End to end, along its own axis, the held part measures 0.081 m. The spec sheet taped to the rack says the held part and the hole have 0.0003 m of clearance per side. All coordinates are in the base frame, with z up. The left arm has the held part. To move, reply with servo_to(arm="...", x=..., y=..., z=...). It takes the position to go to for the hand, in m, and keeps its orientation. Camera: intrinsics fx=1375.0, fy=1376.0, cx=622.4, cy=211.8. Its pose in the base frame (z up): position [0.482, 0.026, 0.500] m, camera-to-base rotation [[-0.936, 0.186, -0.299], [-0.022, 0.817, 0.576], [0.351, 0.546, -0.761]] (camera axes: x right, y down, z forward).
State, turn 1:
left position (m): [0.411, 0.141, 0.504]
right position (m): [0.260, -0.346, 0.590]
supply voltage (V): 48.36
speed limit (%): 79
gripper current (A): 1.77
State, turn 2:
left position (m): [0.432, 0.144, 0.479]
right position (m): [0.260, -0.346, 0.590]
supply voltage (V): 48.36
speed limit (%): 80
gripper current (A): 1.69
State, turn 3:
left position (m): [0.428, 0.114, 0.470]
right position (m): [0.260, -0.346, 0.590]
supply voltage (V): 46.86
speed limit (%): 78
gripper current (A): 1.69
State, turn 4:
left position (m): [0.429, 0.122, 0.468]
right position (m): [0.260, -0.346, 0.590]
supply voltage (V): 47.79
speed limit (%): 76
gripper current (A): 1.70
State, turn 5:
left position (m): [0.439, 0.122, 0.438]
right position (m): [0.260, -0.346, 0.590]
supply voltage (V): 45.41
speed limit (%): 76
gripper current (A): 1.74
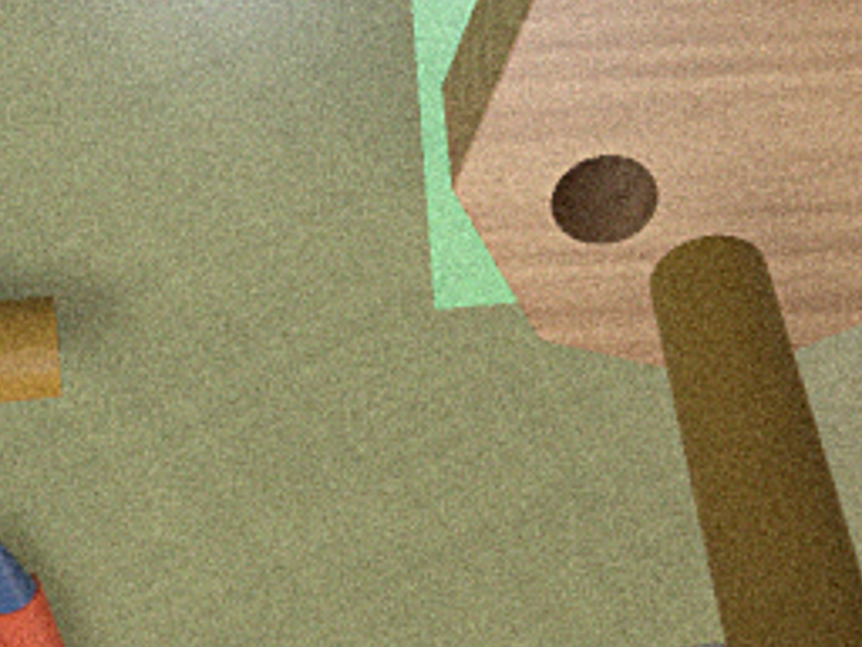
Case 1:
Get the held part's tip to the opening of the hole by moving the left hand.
servo_to(arm="left", x=0.441, y=0.128, z=0.412)
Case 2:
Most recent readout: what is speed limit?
76%
